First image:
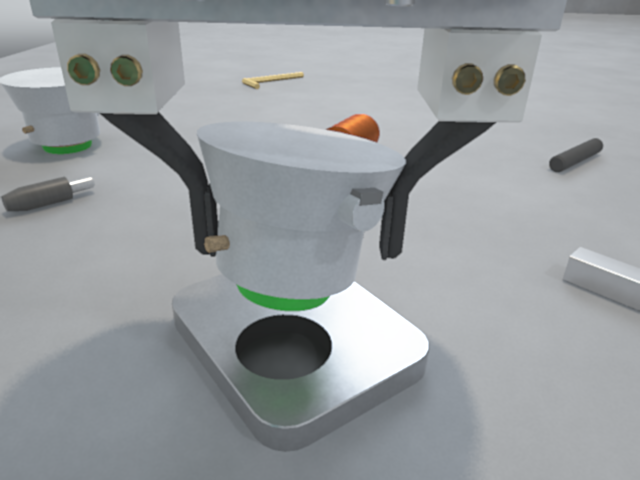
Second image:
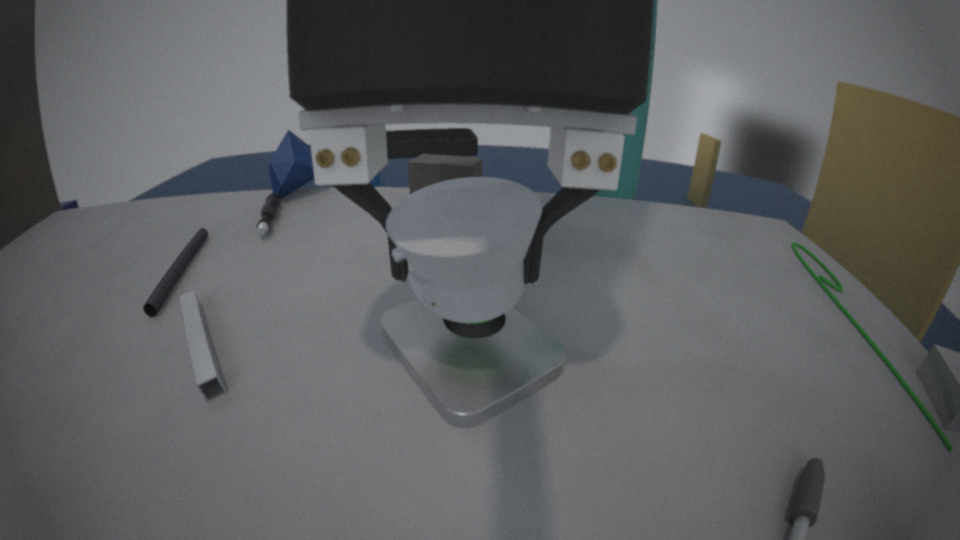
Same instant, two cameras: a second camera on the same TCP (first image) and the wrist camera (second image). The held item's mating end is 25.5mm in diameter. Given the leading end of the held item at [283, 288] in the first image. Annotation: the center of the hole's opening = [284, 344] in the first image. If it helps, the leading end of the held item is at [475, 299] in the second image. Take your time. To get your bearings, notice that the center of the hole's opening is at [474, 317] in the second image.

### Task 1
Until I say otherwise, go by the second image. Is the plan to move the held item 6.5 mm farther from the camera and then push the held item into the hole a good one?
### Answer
Not yet. Swing the held item's tail end 7° right and 8° farther from the camera, pivoting on its tip. Then make that move, and push it straight in.
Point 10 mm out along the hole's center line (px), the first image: [283, 314]
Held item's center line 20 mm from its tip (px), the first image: [293, 216]
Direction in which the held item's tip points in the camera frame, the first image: [-0.14, 0.92, 0.36]
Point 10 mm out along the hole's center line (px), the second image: [474, 297]
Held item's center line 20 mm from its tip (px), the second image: [469, 256]
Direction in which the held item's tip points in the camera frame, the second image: [0.10, 0.78, 0.62]
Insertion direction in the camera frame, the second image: [-0.02, 0.86, 0.51]
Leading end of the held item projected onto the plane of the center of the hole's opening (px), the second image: [475, 327]
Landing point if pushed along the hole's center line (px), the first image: [284, 328]
